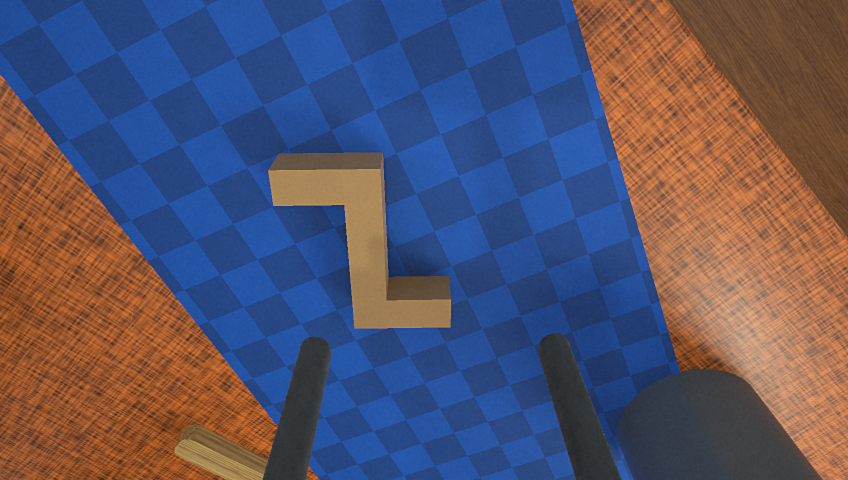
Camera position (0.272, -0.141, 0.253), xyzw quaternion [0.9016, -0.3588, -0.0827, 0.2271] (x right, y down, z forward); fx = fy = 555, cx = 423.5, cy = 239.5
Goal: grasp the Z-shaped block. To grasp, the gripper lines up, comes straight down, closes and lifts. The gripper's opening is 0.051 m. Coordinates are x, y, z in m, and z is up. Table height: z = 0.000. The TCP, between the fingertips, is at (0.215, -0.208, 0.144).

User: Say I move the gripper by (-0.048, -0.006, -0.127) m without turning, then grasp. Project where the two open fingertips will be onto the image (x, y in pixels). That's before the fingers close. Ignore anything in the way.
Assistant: (308, 240) and (414, 239)

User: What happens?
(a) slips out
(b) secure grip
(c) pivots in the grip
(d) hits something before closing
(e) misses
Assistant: b

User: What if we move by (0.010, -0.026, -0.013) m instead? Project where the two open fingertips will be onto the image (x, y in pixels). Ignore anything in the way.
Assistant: (430, 348) and (612, 346)

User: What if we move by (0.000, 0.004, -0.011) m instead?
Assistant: (326, 310) and (520, 307)

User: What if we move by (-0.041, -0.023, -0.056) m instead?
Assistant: (323, 345) and (459, 343)

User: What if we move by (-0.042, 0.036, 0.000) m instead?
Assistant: (111, 357) and (317, 354)
